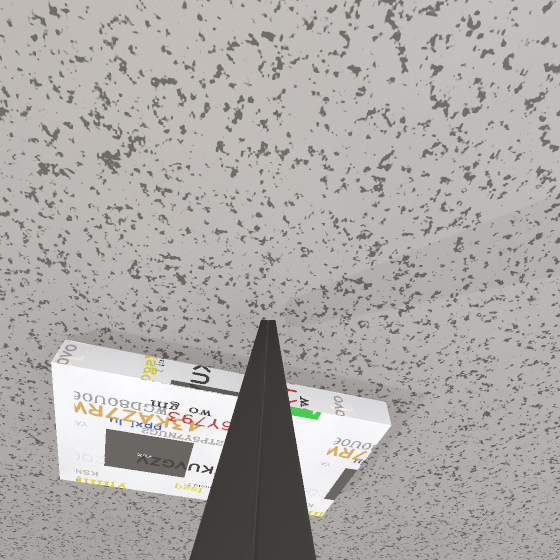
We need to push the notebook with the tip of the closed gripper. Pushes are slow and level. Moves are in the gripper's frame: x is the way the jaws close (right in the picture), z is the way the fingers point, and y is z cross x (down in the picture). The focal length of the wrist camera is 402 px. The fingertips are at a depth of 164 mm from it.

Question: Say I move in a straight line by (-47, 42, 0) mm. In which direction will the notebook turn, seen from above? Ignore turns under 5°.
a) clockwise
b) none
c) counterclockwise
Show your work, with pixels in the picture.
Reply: The push goes from (269, 330) to (174, 397).
In the picture, it goes mostly left.
The center of mass is at (214, 442).
The push's line passes above the center of mass.
Pushing left, above the center of mass, turns it counterclockwise.
Answer: c

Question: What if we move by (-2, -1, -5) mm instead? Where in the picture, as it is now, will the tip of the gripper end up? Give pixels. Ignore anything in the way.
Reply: (263, 336)

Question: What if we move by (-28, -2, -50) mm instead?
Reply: (174, 441)

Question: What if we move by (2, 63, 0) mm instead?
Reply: (280, 423)

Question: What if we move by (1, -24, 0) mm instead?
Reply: (268, 282)
